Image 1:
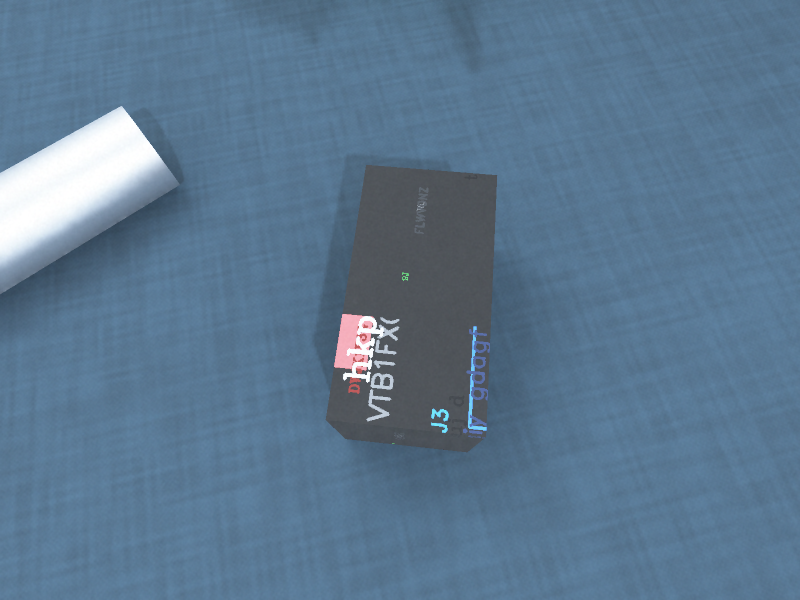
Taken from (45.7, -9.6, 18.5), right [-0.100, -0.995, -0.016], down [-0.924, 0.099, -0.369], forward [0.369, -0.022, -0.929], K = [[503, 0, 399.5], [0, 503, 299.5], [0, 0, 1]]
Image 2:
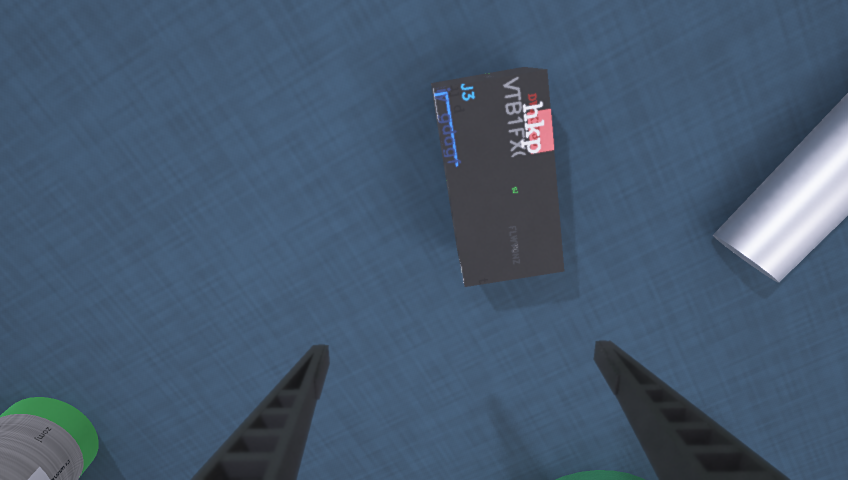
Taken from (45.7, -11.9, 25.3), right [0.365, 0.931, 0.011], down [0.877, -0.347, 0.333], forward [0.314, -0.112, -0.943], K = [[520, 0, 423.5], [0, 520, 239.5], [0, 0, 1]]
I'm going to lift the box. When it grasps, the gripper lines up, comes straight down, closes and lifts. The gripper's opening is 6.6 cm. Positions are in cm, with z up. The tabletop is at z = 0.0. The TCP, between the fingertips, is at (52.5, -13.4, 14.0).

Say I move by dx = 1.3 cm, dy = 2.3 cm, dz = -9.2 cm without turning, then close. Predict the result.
The fingers miss it, and close on air.
